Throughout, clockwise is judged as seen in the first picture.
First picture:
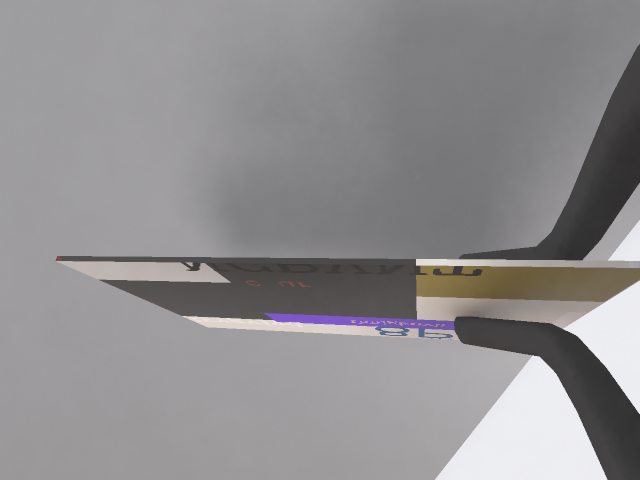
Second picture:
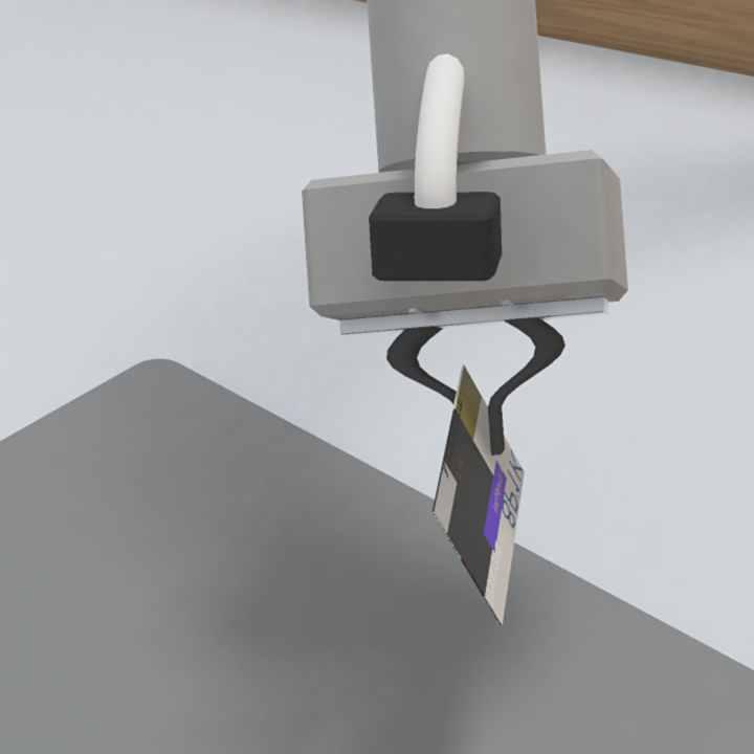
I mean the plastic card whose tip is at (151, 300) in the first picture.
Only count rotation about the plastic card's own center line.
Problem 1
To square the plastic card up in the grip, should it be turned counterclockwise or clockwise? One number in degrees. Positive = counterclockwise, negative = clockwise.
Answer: 15
